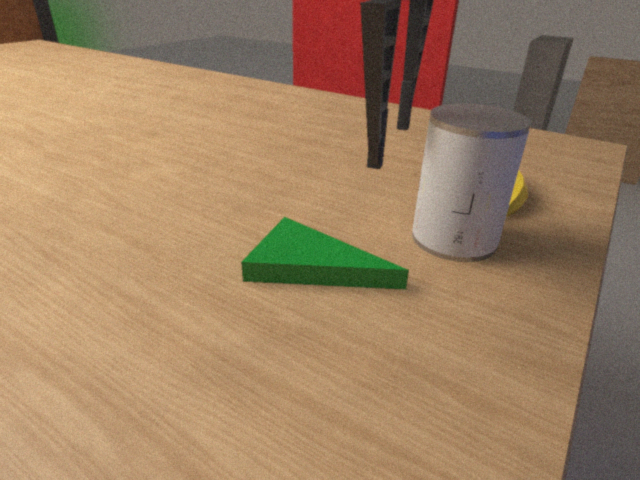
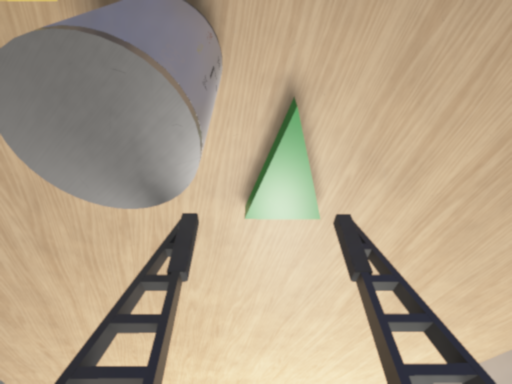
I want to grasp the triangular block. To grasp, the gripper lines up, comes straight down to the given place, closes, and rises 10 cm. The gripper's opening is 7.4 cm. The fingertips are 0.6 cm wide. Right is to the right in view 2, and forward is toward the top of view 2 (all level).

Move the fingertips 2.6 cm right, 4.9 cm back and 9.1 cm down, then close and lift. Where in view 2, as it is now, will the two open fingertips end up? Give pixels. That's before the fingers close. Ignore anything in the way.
(248, 182) and (328, 182)

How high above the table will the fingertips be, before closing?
1.0 cm

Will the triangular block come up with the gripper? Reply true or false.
true
